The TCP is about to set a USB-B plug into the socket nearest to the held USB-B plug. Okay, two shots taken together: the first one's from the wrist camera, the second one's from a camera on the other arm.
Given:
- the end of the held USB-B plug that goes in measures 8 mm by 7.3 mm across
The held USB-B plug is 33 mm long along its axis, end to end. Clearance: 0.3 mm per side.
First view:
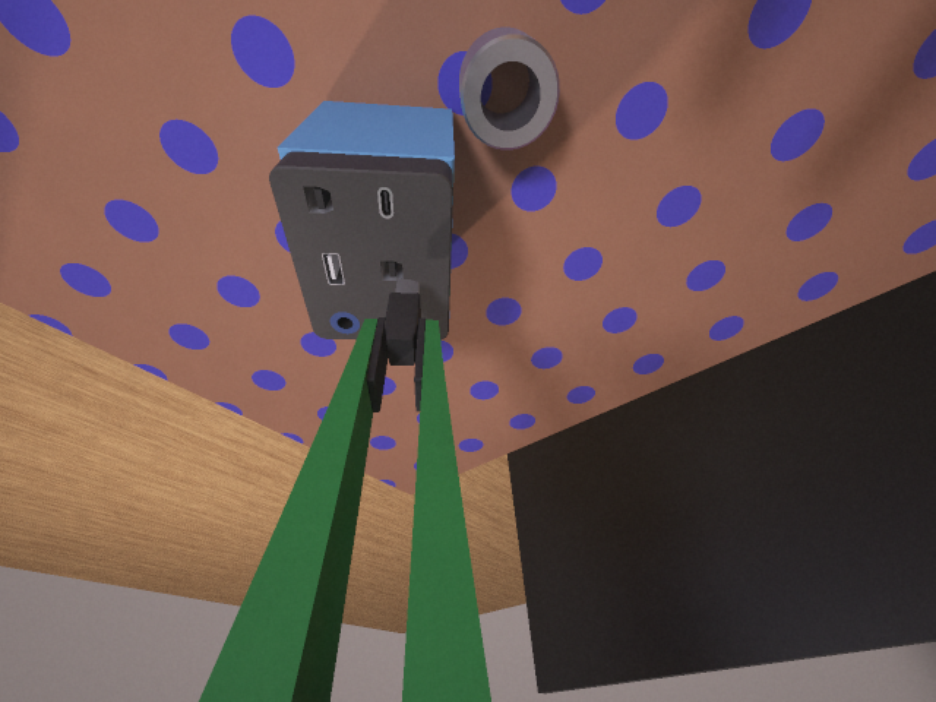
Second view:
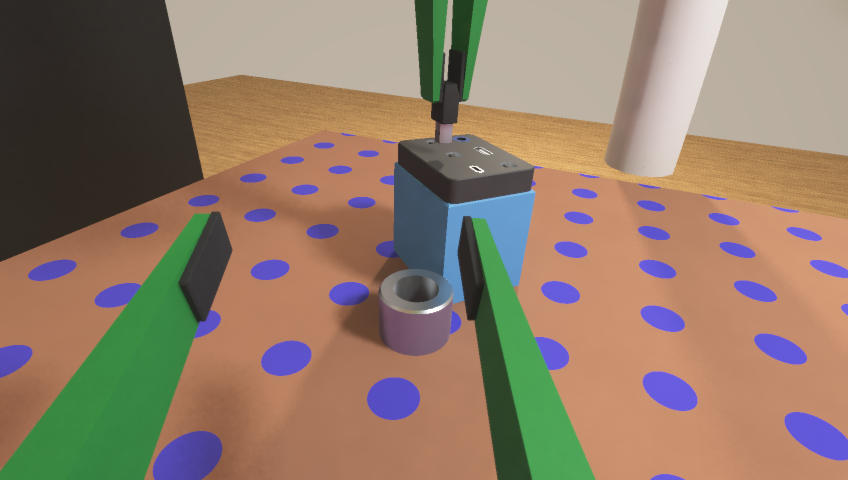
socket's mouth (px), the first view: (392, 271)
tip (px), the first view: (408, 288)
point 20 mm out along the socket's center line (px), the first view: (385, 305)
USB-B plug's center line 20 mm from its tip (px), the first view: (404, 325)
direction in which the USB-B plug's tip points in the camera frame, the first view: [-0.06, -0.69, 0.73]
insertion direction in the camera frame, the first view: [-0.06, -0.69, 0.73]
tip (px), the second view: (442, 142)
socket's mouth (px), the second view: (453, 154)
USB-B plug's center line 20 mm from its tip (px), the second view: (444, 106)
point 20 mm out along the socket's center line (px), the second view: (455, 120)
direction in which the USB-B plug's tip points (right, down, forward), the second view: [-0.04, 0.87, 0.49]
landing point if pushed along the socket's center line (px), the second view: (441, 154)
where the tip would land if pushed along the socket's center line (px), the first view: (409, 276)
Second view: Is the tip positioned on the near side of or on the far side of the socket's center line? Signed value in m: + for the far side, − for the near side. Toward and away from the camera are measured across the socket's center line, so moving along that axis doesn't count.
-0.0014
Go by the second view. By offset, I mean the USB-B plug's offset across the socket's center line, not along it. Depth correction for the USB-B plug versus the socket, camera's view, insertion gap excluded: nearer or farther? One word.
farther
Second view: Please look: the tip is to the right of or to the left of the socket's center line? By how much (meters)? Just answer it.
left, 0.0066 m
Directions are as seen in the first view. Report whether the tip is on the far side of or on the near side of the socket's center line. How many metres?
far side, 0.0009 m
